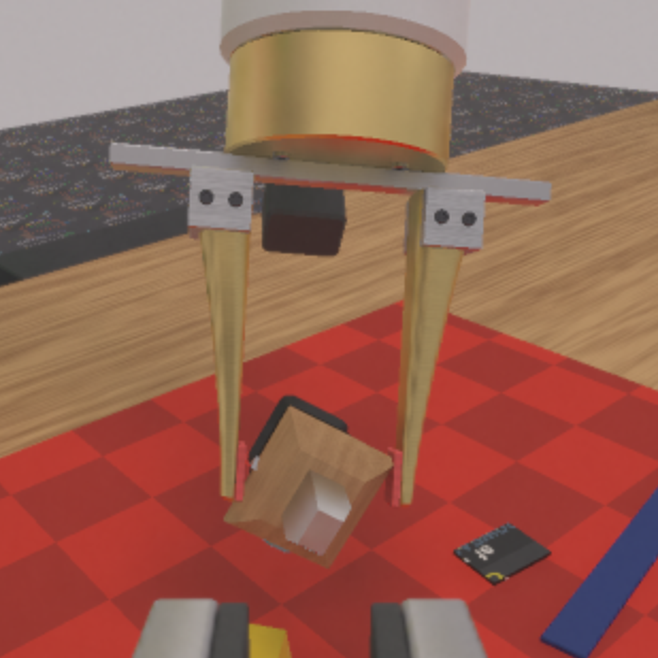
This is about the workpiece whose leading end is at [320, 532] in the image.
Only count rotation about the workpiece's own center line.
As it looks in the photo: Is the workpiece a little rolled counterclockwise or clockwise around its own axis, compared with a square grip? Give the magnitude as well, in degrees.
clockwise, 25°

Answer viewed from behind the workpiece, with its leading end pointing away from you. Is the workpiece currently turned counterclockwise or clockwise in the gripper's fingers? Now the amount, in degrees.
counterclockwise, 25°

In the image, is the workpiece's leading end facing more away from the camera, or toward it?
toward
